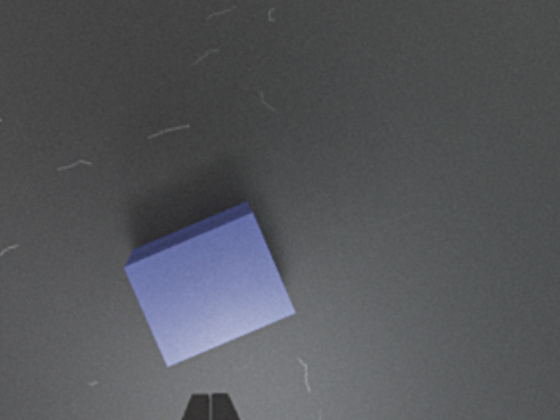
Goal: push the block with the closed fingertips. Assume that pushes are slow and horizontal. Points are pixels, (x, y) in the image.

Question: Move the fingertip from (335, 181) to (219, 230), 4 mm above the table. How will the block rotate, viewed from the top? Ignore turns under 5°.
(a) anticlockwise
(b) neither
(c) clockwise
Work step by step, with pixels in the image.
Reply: In the image, it goes mostly left.
The center of mass is at (209, 279). Projected to the push's height, it's at (209, 273).
The push's line passes above the center of mass.
Pushing left, above the center of mass, turns it counterclockwise.
Answer: a
